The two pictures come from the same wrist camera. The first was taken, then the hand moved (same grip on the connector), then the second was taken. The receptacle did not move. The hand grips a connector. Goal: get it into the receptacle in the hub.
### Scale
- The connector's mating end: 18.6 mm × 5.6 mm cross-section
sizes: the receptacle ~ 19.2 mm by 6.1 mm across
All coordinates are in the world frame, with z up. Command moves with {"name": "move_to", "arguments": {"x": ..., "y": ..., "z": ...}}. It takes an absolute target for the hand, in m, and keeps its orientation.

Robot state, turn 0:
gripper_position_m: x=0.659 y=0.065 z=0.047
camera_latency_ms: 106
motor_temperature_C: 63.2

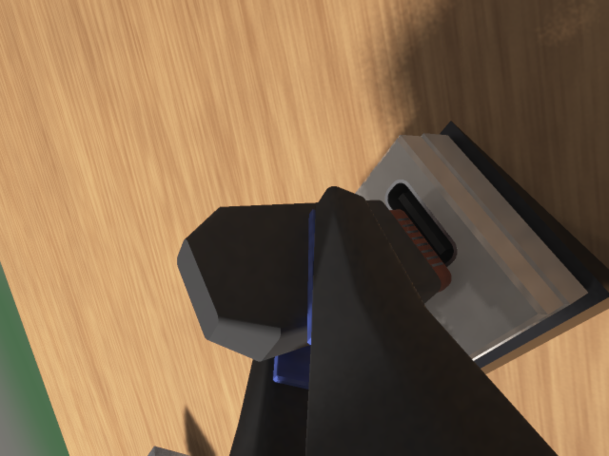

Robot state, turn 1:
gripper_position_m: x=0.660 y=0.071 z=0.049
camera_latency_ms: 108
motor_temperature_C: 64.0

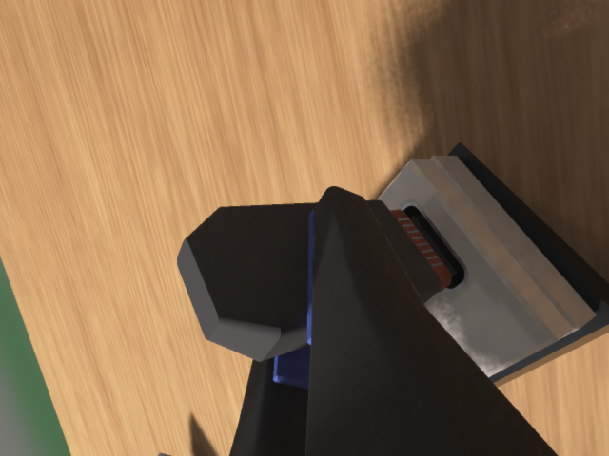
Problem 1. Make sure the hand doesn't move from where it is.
{"name": "move_to", "arguments": {"x": 0.660, "y": 0.071, "z": 0.049}}
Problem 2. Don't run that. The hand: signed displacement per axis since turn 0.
x=0.001 y=0.006 z=0.002
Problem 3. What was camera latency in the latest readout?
108 ms
